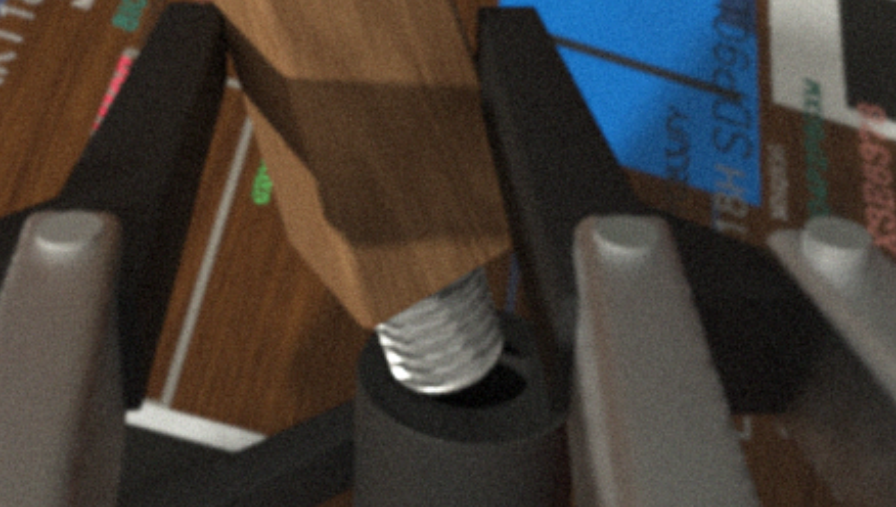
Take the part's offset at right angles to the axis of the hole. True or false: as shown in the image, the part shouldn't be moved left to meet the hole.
True
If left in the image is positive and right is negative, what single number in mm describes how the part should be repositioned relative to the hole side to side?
-2.9 mm
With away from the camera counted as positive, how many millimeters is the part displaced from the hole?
-0.8 mm
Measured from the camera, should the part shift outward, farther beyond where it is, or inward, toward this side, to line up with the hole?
Outward
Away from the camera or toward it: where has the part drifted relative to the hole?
Toward it
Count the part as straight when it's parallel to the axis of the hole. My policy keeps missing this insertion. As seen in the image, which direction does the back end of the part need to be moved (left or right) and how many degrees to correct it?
Right, 16 degrees
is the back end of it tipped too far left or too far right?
left
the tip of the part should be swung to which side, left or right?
left
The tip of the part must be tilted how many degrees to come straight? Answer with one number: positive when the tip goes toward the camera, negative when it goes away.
+9°
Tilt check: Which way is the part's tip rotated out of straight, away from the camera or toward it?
The tip is rotated 9° away from the camera.
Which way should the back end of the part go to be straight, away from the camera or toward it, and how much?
Away from the camera, 9 degrees.
